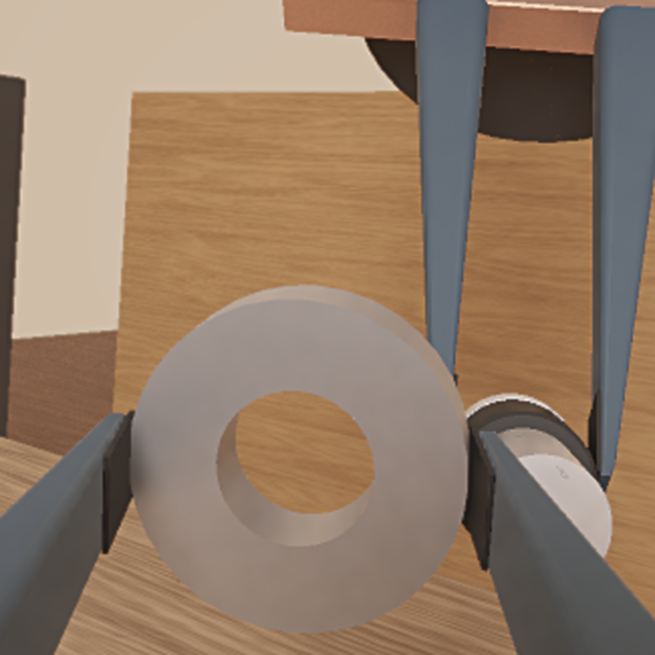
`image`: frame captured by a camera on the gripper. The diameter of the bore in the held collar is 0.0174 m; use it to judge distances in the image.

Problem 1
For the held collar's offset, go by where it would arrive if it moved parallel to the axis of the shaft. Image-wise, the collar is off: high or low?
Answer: High

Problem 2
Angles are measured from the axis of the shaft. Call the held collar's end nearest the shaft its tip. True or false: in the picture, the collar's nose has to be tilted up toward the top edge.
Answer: False

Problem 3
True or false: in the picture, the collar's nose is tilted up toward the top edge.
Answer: True

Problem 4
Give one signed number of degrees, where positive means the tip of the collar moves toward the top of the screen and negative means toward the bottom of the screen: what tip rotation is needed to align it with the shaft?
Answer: -10.2

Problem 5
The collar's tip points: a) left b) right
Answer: b

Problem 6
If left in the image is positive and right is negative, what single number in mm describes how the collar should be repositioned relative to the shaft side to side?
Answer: -28.0 mm

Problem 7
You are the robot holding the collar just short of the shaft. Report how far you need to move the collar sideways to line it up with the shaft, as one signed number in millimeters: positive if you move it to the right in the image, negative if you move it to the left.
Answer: +28.0 mm
